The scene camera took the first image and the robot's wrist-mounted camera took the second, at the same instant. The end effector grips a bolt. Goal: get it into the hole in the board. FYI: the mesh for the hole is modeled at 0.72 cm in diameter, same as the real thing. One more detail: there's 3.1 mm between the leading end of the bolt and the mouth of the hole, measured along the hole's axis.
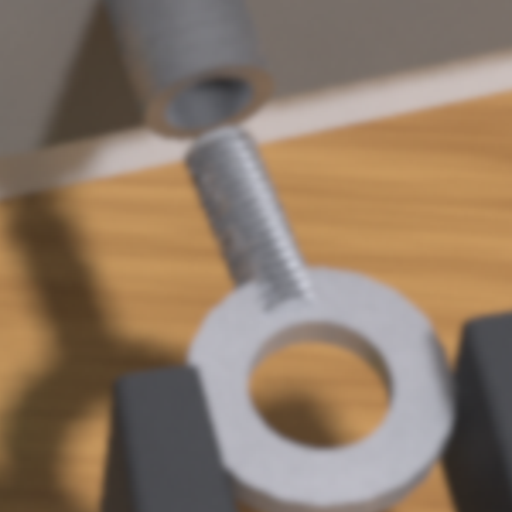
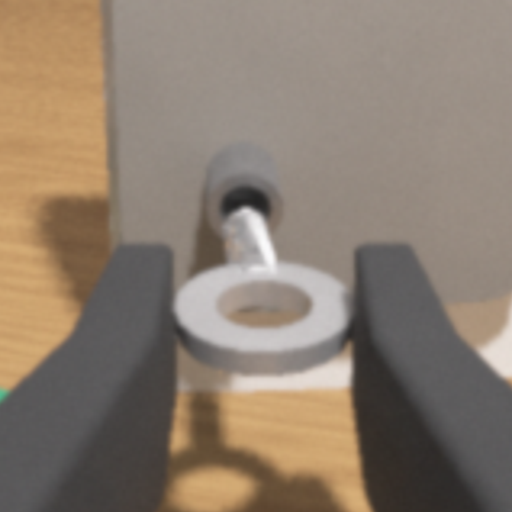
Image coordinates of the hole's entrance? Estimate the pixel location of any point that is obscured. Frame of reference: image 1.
(209, 102)
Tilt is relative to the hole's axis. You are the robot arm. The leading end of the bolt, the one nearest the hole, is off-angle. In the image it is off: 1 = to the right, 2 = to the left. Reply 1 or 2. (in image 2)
2
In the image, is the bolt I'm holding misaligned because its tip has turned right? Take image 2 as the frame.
No
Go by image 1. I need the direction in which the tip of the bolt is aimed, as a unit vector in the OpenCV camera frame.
[-0.29, -0.86, 0.42]
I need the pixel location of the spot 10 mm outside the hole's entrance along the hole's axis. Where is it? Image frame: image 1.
(246, 209)
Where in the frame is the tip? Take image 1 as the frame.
(217, 146)
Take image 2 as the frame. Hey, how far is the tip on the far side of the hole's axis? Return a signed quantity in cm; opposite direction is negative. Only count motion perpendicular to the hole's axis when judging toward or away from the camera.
0.15
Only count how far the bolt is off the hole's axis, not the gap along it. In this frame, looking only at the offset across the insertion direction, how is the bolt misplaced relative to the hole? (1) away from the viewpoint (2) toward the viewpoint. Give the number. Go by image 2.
1
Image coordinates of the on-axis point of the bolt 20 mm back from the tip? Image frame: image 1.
(304, 362)
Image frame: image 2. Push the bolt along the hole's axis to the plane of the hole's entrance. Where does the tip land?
(244, 220)
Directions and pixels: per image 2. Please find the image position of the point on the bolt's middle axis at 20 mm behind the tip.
(261, 303)
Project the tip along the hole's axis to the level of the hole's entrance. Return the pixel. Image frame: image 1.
(206, 113)
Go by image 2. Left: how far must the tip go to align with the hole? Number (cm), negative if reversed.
-0.03
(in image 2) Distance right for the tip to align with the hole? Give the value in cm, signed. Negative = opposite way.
0.03
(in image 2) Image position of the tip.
(245, 229)
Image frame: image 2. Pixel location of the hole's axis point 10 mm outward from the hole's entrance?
(248, 241)
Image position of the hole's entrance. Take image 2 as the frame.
(245, 209)
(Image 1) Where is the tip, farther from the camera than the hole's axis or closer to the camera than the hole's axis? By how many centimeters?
0.15 cm farther
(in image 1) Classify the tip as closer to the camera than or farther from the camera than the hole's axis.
Farther
